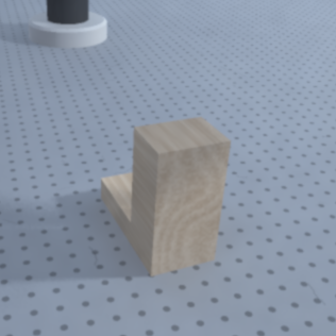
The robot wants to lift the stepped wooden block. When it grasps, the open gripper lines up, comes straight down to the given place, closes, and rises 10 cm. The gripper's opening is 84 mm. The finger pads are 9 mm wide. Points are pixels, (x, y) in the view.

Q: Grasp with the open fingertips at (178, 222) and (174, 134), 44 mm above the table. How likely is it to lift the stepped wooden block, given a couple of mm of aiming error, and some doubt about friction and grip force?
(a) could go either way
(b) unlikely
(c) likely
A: c
